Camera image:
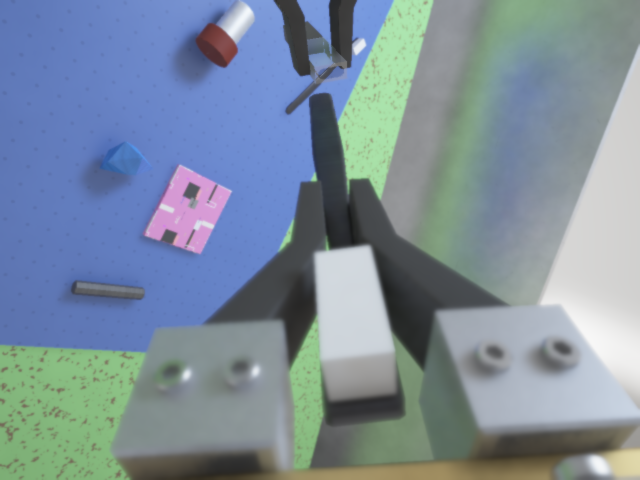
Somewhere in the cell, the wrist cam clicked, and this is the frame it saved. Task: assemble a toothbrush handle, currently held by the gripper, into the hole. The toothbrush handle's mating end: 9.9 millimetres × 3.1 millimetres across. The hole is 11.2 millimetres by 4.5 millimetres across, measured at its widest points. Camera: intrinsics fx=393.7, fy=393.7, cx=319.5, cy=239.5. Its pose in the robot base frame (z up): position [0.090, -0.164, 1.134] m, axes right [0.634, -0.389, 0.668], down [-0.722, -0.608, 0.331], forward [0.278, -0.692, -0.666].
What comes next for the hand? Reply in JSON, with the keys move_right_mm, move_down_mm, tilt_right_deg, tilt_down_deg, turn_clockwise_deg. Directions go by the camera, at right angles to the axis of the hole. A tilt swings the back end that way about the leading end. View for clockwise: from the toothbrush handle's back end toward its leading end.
{"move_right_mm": 5.1, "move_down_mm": -8.7, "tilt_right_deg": 13, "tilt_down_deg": 6, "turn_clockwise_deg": 2}
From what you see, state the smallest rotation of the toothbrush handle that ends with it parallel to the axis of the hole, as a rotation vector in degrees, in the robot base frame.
[9, 9, 5]
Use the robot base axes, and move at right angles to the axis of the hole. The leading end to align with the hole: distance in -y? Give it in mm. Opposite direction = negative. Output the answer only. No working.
-6
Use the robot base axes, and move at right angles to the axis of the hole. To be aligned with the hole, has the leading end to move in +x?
yes
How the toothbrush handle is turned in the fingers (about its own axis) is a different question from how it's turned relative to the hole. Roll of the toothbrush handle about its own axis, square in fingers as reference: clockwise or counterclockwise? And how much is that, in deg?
5° counterclockwise
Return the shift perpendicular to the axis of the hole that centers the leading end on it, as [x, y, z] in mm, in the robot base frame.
[7.1, 5.9, 4.1]
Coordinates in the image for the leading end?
x=319, y=95
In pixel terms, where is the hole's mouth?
x=331, y=72
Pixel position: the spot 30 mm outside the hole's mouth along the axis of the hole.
x=354, y=101
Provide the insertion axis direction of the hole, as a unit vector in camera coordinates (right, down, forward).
[-0.26, -0.65, 0.72]
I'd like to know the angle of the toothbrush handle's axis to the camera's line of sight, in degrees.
17
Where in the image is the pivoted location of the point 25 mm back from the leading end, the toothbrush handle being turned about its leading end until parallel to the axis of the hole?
x=337, y=120
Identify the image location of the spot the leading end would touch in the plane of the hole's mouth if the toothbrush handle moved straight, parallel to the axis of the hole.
x=319, y=94
